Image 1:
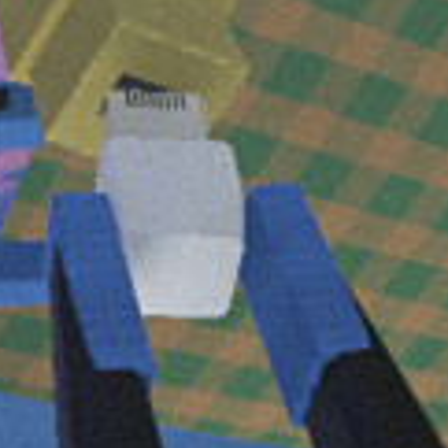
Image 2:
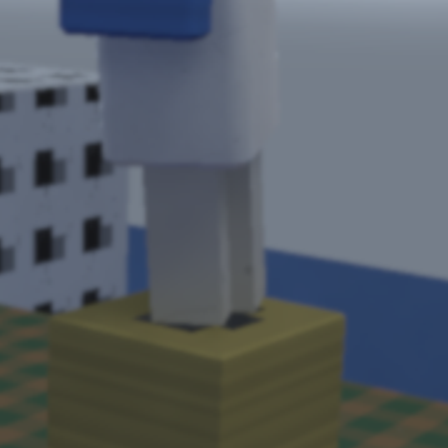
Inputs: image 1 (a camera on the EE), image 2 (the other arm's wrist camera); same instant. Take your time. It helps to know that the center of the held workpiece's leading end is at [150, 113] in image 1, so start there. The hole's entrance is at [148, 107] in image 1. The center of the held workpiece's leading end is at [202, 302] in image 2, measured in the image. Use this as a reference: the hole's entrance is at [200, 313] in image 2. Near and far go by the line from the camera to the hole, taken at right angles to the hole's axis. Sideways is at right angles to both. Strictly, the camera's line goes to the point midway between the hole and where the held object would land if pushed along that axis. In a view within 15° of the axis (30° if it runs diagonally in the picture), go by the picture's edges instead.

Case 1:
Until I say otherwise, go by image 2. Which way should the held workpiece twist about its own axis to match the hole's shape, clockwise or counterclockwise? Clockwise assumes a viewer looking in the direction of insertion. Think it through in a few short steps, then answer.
Across its tip, its midline runs from [156, 300] to [248, 304]
Matched to the hole, that would run from [164, 294] to [241, 311]
So it's rolled about 23° counterclockwise
Answer: Clockwise
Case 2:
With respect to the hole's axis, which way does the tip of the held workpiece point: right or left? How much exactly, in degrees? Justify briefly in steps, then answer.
Tip at [202, 302]
20 mm back along its center line: [192, 90]
If it were straight, that would be at [210, 85]
The difference has a component of 18.2 px left
At about 11.29 px/mm, that's 18.2 / 11.29 = 1.6 mm
Its back end leans asin(1.6 / 20) = 5° that way, so its tip points right
Answer: 5° right
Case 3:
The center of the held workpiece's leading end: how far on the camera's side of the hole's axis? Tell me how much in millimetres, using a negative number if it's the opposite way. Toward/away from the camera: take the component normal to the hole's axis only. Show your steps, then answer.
Image 2: tip at [202, 302], hole at [200, 313]
Image 1: tip at [150, 113], hole at [148, 107]
Let g be the gap along the axis, d the offset away from image 2's camera, and s the offset to the right in image 2
s ≈ 0.2 mm
In image 2 it looks 1.0 mm out along the axis: 0.97 g + 0.25 d = 1.0
In image 1 it looks 0.0 mm across the axis (right is positive): 0.98 d - 0.19 s = 0.0
Solving: g = 1.0 mm, d = 0.0 mm
Answer: 0.0
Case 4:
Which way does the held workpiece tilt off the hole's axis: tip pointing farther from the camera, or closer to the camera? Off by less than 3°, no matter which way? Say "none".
Farther
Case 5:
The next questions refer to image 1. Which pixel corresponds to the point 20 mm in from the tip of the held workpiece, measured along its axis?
[164, 207]
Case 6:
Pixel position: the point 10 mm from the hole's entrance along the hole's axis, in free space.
[165, 155]
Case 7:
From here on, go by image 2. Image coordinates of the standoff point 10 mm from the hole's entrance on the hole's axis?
[204, 207]
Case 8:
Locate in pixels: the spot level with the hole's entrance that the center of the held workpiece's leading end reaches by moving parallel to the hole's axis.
[201, 313]
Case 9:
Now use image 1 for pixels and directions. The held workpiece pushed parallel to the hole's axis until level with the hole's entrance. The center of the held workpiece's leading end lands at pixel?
[148, 108]
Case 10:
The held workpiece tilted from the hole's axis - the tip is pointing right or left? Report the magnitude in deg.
6° right
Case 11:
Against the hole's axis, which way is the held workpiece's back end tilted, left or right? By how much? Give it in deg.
6° left
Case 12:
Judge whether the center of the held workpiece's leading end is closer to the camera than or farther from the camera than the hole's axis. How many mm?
0.2 mm farther
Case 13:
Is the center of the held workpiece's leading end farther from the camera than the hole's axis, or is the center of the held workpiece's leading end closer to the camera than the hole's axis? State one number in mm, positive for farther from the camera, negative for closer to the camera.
0.2
